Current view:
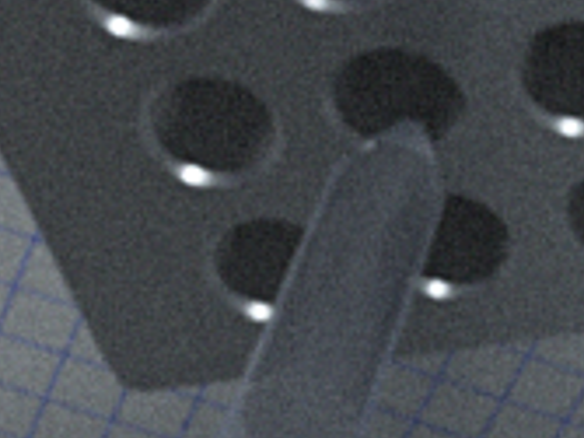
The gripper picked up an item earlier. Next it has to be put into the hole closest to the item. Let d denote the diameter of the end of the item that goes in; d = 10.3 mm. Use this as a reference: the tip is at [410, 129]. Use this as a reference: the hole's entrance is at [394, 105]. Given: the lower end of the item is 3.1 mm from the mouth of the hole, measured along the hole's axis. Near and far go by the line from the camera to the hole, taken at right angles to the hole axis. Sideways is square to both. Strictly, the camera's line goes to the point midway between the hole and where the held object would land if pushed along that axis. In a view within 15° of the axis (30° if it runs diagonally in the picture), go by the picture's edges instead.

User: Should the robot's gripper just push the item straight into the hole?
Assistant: Not yet. Swing the item's rear end 2° right and 7° away from the camera, pivoting on its tip. Shift the item 2.1 mm left. Then guide it straight in.
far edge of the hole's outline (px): [379, 151]
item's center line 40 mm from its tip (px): [292, 435]
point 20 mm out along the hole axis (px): [343, 259]
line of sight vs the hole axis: 42°
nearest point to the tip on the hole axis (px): [386, 127]
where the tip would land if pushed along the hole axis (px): [417, 107]
